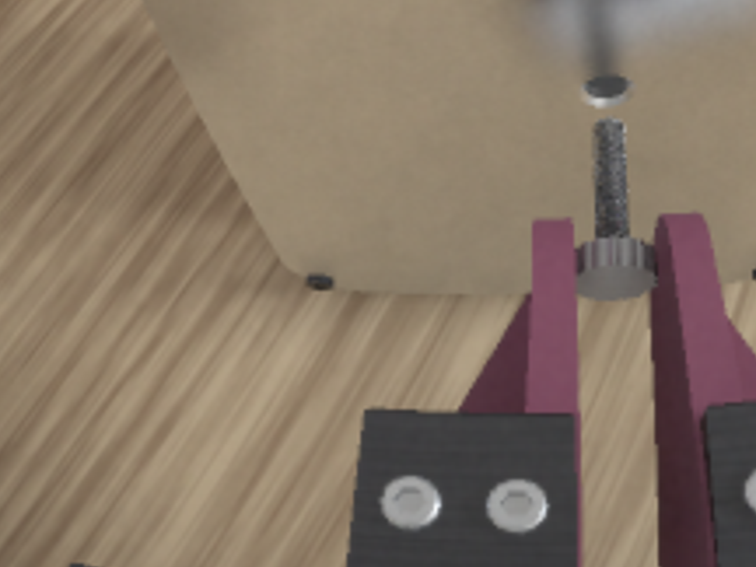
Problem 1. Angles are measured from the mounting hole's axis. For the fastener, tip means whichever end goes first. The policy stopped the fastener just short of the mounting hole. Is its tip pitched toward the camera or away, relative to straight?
Its tip is pitched away from the camera.
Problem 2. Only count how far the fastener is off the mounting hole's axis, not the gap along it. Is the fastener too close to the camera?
No.
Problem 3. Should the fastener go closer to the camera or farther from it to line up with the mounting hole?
Closer
